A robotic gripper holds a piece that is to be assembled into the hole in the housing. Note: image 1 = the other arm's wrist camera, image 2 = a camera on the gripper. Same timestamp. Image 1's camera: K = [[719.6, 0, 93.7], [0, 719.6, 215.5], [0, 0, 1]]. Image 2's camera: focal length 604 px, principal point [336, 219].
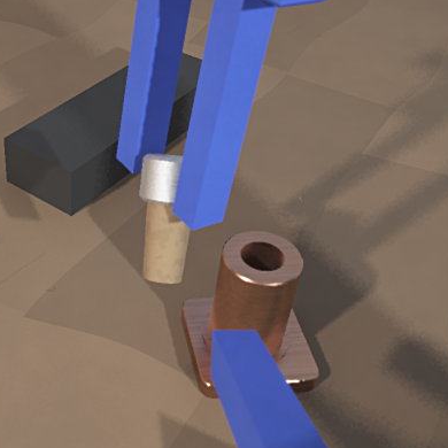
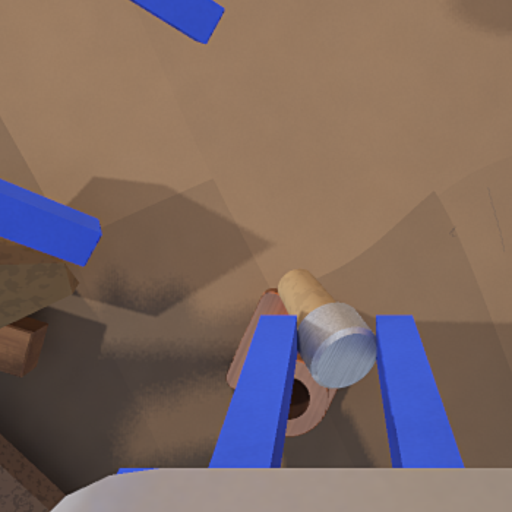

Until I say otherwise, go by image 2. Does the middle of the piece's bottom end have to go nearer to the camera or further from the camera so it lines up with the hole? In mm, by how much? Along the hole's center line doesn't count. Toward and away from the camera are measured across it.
32.5 mm further
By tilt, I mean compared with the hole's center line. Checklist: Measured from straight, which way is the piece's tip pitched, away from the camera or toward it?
The tip is pitched 15° toward the camera.
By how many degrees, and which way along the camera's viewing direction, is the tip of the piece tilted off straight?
15° toward the camera
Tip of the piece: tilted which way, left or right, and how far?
28° to the left
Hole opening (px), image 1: [262, 256]
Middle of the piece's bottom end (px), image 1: [162, 278]
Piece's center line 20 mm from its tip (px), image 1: [170, 203]
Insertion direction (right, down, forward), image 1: [-0.02, 0.77, 0.63]
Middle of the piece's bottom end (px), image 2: [296, 285]
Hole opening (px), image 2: [287, 398]
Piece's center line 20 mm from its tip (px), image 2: [326, 329]
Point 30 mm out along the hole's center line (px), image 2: [276, 453]
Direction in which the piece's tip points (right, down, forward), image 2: [-0.41, -0.43, 0.81]
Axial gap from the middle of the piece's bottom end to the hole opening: 4.2 mm
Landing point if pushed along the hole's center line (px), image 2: [297, 282]
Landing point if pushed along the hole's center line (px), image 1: [160, 289]
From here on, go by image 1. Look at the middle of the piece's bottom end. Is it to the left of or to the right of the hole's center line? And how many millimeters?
25.5 mm left
